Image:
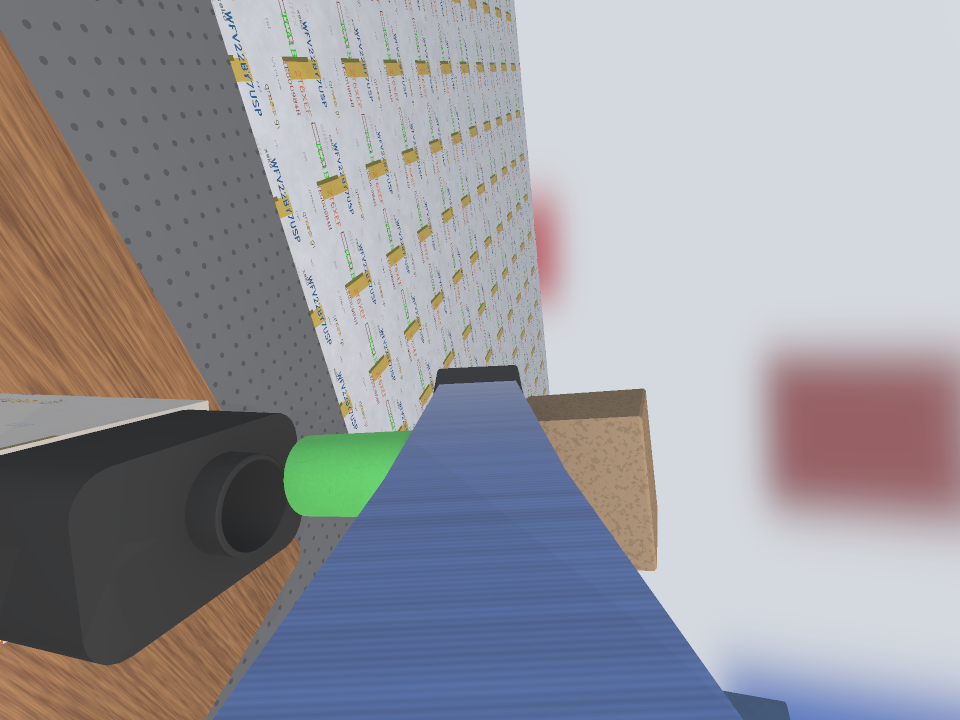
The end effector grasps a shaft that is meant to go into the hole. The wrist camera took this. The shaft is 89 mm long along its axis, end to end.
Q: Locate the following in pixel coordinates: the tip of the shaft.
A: (311, 475)
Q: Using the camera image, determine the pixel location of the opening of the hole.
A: (256, 504)
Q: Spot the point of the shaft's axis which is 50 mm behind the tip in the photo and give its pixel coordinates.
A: (482, 472)
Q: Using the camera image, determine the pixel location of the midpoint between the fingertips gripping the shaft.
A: (481, 447)
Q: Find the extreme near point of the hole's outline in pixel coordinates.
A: (223, 503)
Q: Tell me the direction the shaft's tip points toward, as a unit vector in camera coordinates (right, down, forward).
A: [-0.94, 0.09, 0.34]
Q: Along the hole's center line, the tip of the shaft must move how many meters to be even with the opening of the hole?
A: 0.0032 m
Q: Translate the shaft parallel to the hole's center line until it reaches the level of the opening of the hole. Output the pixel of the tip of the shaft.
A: (301, 474)
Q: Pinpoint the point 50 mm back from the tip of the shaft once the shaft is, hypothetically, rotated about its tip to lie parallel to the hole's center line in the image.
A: (485, 489)
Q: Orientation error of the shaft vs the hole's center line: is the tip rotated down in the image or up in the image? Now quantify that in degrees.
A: down, 4°
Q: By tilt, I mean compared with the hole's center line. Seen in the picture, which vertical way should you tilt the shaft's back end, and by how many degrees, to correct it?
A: Down, 4°
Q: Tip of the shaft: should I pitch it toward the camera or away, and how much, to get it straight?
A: Toward, 4°
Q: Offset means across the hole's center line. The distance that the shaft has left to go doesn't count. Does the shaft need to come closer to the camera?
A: Yes.
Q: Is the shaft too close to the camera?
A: No.
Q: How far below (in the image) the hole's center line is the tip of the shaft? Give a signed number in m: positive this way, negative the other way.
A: -0.0086
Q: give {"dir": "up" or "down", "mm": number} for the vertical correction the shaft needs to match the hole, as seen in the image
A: {"dir": "down", "mm": 8.6}
